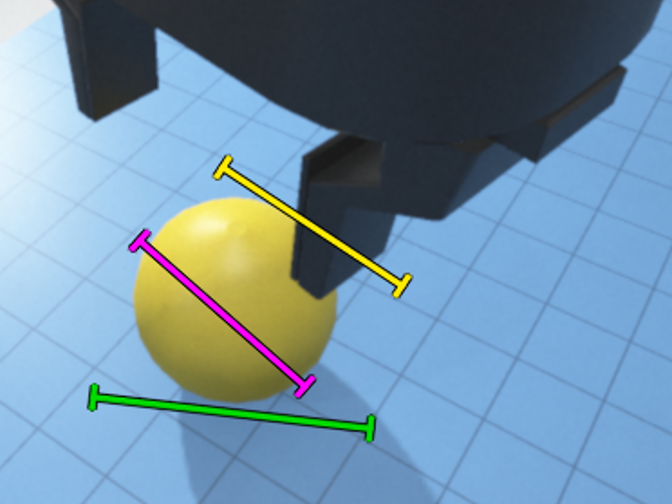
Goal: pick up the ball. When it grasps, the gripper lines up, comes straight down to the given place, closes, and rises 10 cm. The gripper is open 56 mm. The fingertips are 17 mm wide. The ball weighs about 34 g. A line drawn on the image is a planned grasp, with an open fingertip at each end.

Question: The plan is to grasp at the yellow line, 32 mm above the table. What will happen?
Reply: It slips out as the fingers close.
